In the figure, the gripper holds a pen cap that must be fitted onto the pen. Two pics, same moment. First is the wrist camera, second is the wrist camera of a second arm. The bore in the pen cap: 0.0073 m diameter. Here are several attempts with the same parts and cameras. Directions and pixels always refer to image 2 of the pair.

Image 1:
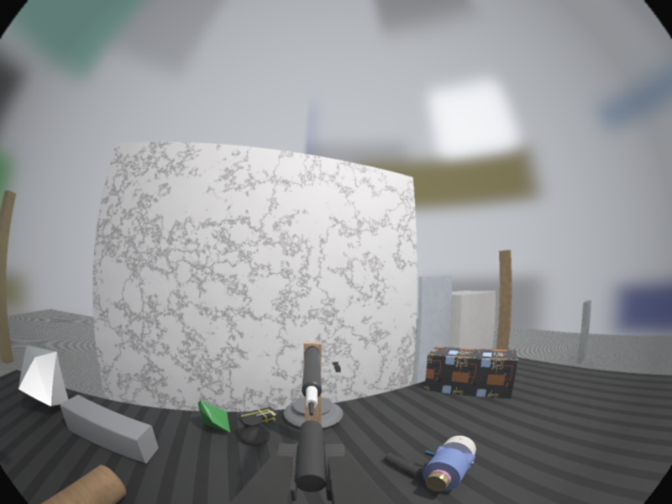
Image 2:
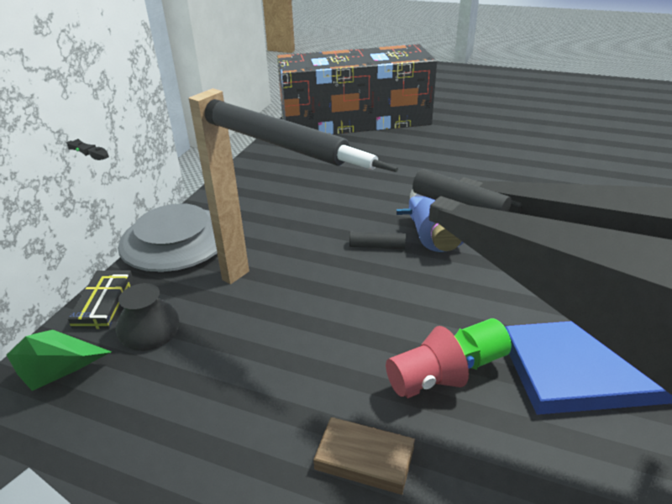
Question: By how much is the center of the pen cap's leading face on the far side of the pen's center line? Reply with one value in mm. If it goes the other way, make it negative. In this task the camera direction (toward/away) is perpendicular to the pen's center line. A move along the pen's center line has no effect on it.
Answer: +0.9
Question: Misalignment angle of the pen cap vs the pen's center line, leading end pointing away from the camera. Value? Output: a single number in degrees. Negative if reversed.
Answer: 0
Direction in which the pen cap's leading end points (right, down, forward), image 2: [-0.78, -0.36, 0.52]

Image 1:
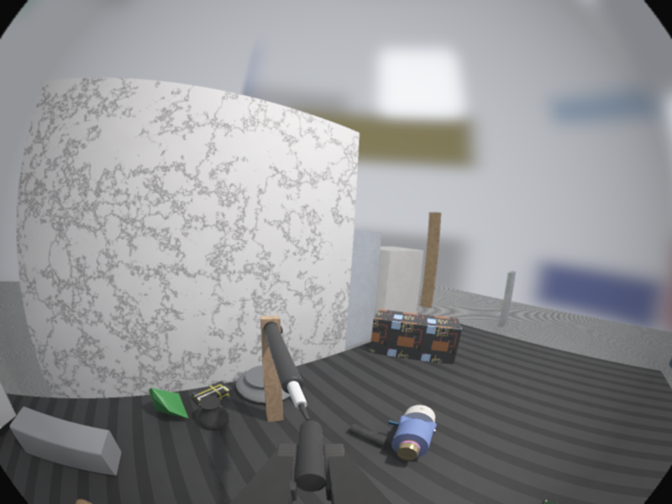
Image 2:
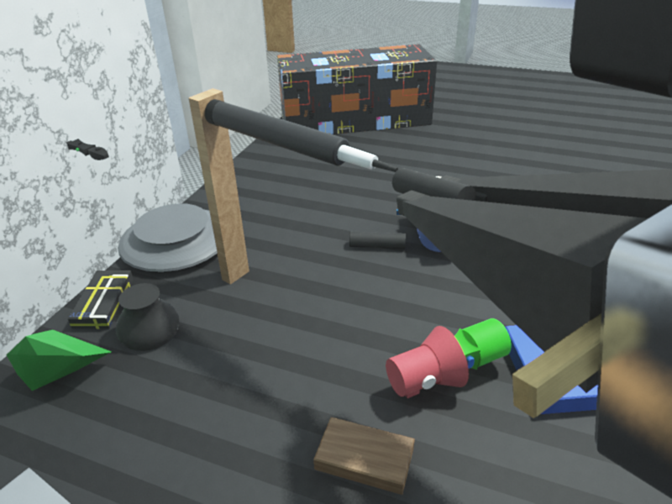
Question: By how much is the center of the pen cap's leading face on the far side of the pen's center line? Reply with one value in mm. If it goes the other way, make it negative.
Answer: +3.0
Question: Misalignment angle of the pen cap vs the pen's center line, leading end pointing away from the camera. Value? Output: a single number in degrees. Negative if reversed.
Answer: +21
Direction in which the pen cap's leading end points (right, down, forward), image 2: [-0.54, -0.30, 0.79]

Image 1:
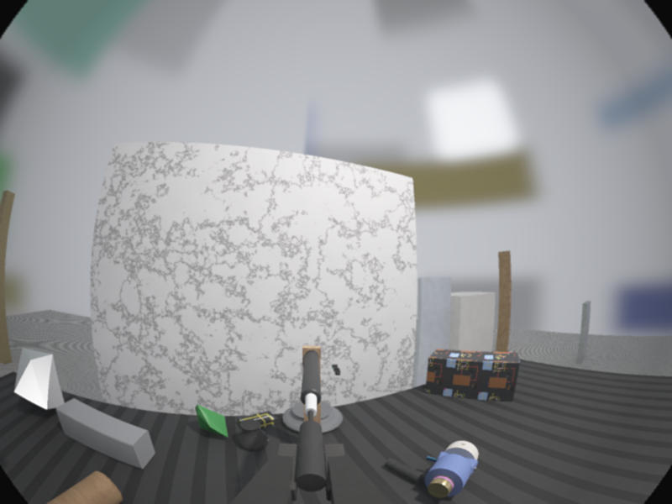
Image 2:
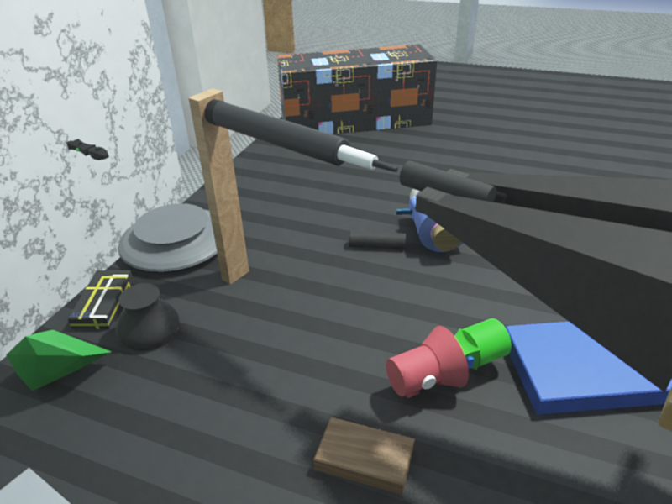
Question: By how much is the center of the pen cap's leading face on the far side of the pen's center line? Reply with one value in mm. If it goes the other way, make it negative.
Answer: 0.0
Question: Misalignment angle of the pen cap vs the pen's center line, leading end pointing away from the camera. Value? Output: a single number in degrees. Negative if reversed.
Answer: 0
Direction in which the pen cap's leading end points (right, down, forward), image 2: [-0.78, -0.35, 0.52]
